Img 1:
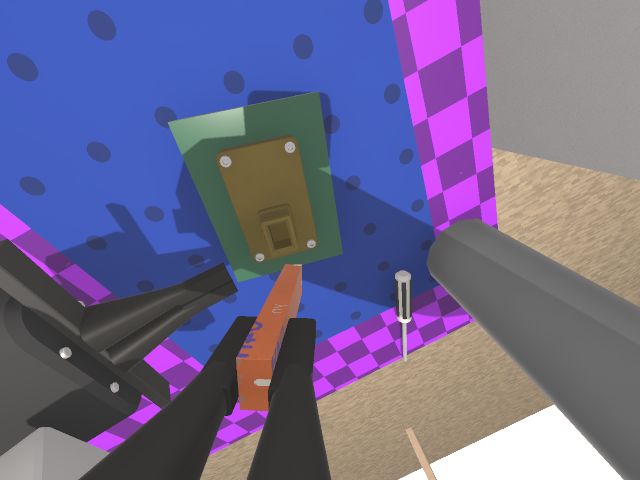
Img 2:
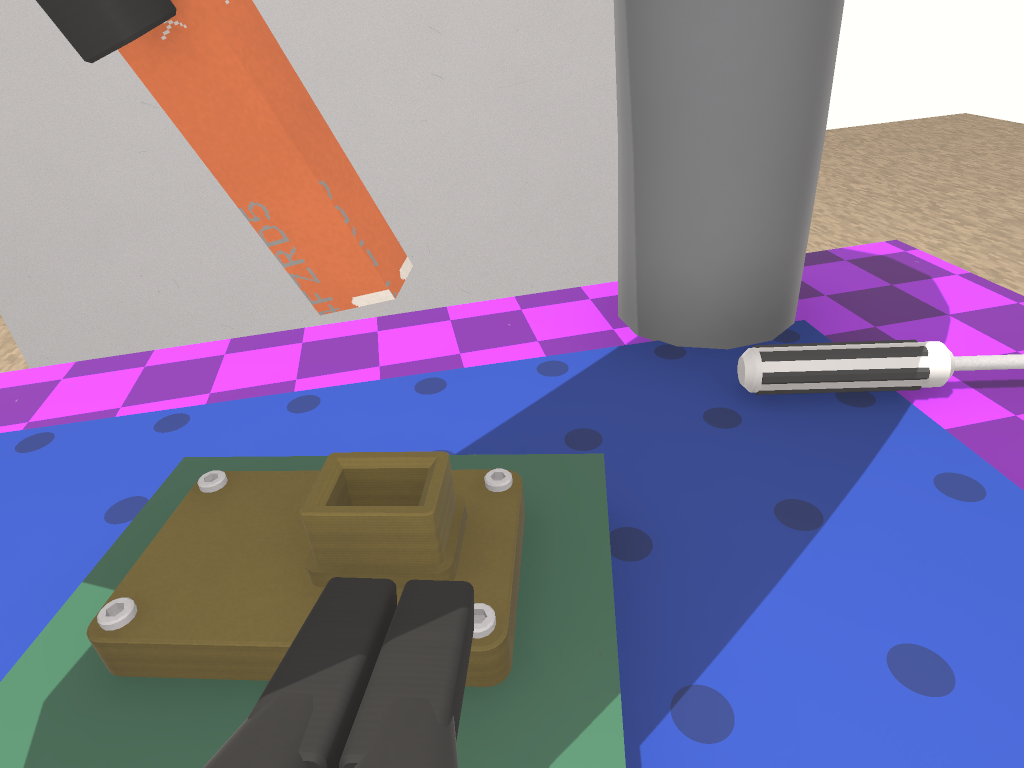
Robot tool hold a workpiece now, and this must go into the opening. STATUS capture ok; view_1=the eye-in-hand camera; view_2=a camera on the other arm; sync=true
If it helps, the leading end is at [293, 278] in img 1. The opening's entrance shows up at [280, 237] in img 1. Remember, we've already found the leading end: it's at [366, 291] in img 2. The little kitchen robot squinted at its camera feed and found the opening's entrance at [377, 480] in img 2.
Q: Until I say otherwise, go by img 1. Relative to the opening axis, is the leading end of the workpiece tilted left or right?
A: Right

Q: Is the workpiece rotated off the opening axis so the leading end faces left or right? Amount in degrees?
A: 12 degrees right

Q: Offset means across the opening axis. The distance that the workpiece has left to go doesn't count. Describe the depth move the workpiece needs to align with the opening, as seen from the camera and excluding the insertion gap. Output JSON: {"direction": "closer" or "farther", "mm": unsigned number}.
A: {"direction": "closer", "mm": 4.5}

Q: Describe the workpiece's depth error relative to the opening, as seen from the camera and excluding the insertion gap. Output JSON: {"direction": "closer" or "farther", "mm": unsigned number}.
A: {"direction": "farther", "mm": 4.5}

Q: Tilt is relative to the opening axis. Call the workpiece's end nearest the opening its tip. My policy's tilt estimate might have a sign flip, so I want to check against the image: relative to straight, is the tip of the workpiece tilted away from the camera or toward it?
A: The tip is tilted away from the camera.

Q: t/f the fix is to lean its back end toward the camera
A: false

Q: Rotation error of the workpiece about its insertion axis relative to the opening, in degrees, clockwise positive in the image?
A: +12

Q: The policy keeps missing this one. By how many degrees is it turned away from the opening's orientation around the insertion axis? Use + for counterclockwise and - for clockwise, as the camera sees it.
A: -12°

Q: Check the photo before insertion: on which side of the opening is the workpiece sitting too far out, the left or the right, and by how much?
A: The right, 3.1 mm

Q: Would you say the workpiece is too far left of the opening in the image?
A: No
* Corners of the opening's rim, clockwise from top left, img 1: [267, 227], [285, 222], [292, 246], [275, 251]
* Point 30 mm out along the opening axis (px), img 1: [285, 262]
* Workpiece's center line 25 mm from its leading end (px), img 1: [285, 300]
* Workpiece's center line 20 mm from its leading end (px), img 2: [296, 188]
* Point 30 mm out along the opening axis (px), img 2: [346, 347]
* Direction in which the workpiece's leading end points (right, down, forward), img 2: [0.39, 0.69, 0.62]
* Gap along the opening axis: 39.4 mm
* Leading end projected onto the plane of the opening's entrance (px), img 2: [403, 471]
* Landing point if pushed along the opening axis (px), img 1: [286, 242]

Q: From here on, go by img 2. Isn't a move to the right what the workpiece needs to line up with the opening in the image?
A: No

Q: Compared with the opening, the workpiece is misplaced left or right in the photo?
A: Right

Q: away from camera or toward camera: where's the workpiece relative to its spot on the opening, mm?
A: away from camera, 0.8 mm

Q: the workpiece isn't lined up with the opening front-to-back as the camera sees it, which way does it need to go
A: forward, toward the camera
